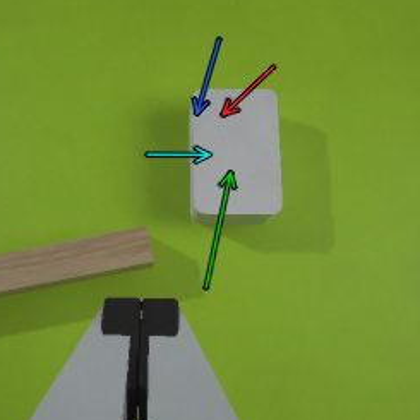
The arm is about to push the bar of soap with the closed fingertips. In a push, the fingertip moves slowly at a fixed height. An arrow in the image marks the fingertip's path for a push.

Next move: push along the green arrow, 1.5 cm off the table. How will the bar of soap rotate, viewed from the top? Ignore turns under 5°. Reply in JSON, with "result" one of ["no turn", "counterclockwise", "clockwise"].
{"result": "no turn"}

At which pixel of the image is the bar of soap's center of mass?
(232, 157)

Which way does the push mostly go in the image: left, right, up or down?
up
